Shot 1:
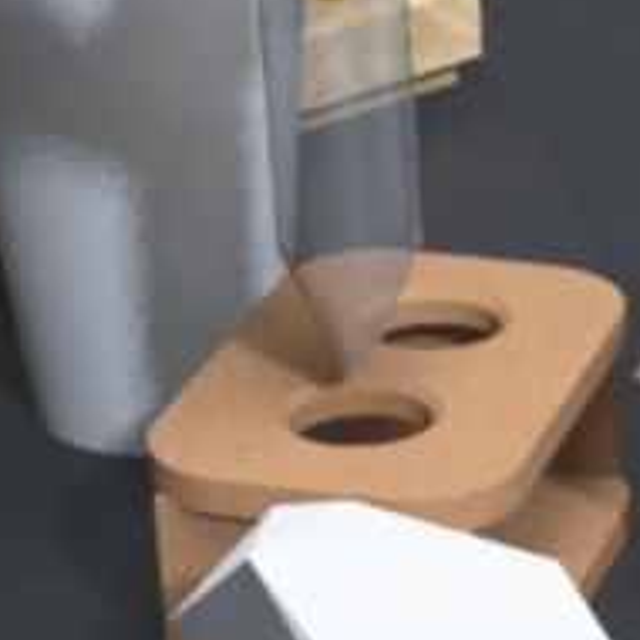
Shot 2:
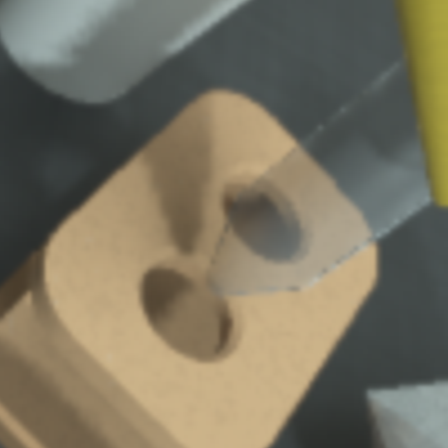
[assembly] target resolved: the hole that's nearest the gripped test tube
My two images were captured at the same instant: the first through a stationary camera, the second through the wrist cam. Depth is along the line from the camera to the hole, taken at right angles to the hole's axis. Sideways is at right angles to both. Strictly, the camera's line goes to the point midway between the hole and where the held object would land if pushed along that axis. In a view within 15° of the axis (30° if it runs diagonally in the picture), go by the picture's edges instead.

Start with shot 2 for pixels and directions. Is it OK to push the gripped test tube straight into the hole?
Yes. It's lined up and straight, so guide it straight in.
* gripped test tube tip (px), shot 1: (356, 358)
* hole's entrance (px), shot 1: (360, 410)
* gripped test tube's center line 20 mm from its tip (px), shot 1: (346, 197)
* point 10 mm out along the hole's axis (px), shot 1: (355, 332)
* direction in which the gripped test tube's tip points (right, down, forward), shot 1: [-0.04, 0.85, 0.52]
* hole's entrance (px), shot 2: (191, 303)
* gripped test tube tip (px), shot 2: (216, 284)
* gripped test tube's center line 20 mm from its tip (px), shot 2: (300, 219)
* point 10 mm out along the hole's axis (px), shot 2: (230, 274)
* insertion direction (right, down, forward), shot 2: [-0.67, 0.51, 0.54]
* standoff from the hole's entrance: 6.8 mm
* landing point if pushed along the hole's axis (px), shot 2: (191, 304)
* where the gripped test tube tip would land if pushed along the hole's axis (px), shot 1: (359, 411)
